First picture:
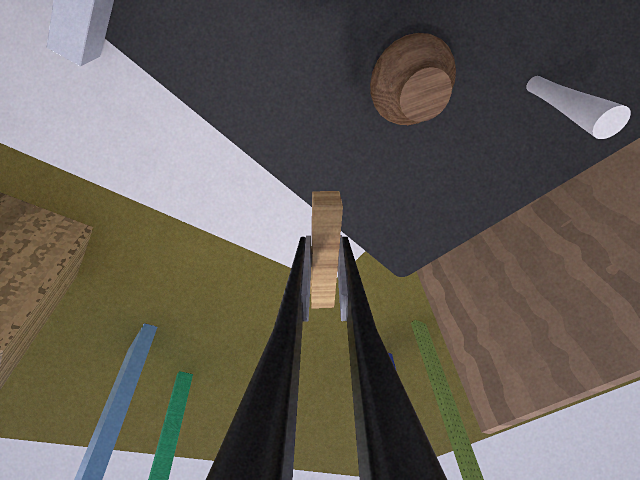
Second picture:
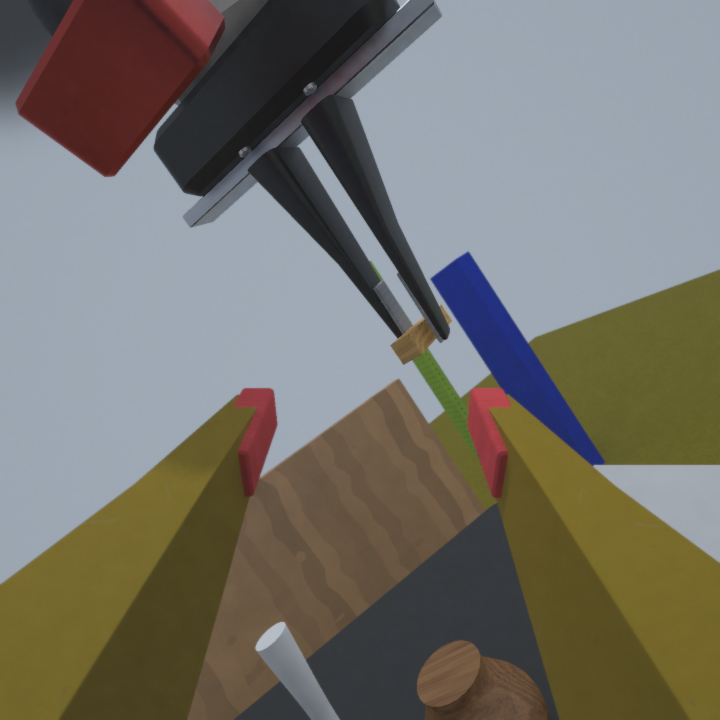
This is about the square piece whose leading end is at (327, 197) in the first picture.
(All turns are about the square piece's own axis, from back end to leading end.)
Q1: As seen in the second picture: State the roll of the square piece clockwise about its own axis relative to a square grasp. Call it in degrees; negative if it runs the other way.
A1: -4
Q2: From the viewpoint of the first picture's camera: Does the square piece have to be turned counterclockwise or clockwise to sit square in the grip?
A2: clockwise
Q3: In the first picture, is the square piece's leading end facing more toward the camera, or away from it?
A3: toward
